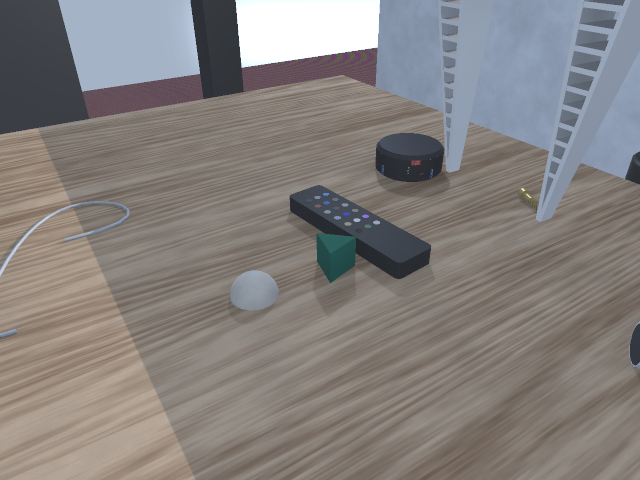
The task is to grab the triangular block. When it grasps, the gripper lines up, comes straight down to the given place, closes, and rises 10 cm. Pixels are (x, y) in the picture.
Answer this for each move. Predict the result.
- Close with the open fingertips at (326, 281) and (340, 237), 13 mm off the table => It's held firmly, and lifts cleanly.
